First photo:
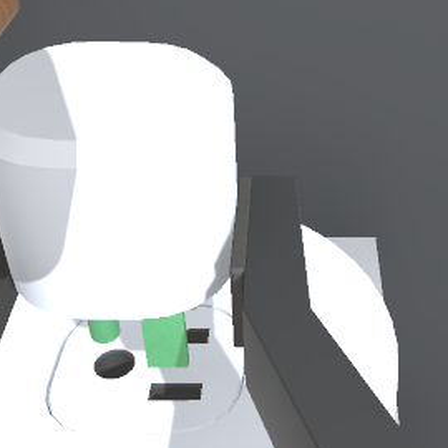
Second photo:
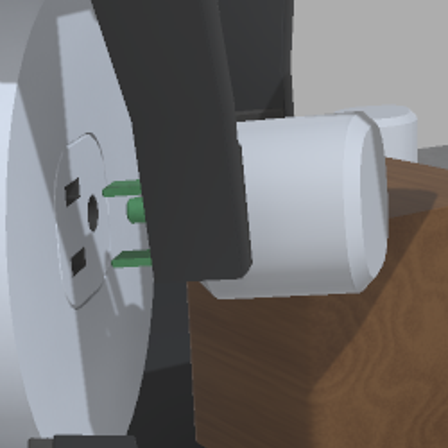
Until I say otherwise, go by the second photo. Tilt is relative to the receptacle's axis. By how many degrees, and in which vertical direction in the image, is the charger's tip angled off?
3° down
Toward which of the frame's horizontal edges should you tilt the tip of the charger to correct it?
Toward the top edge
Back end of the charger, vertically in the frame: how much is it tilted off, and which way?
3°, up
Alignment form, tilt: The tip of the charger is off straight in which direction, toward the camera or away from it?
The tip is off straight by 2° away from the camera.
